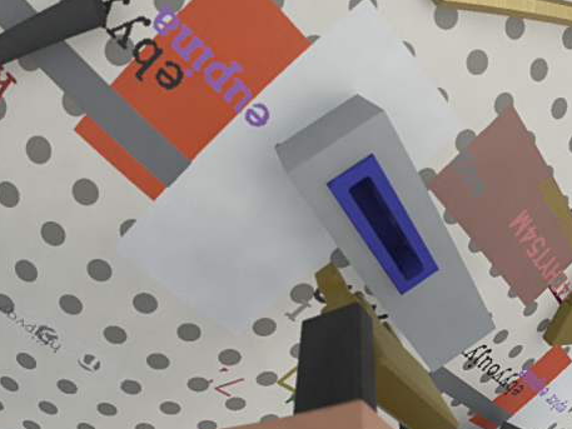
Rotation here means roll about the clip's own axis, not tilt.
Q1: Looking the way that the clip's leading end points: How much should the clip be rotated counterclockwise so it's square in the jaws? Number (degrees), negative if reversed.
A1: -4
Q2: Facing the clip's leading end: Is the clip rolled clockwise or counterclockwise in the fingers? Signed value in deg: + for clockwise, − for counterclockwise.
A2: +4
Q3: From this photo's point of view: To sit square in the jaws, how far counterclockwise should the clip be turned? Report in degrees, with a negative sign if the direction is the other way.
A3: -4
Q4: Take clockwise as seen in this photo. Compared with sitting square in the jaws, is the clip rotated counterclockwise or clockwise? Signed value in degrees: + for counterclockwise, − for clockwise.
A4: +4
